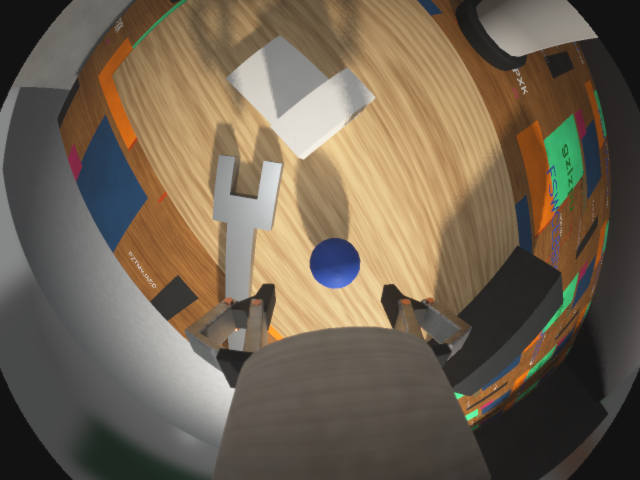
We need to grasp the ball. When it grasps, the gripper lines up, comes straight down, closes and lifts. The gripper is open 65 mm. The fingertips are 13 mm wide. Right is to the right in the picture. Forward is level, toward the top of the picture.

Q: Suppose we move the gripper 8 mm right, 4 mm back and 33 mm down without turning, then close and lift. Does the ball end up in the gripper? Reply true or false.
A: true
